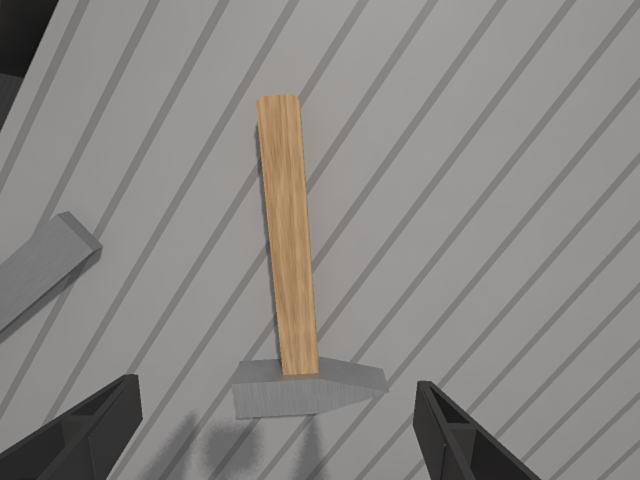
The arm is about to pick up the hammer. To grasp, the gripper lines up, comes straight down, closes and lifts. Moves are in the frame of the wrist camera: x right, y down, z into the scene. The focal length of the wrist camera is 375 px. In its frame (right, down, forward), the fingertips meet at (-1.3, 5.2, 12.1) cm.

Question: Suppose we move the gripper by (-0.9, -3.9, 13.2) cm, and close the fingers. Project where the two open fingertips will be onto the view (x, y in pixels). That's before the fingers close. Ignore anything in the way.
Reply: (221, 256) and (351, 260)

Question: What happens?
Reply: The fingers miss it, and close on air.

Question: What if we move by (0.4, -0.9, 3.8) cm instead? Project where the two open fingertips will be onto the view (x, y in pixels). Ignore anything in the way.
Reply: (192, 338) and (400, 343)

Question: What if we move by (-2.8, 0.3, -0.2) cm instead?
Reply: (47, 408) and (327, 414)

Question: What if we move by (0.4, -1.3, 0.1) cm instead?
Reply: (155, 355) and (427, 362)

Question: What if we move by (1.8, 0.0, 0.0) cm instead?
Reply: (197, 397) and (470, 403)
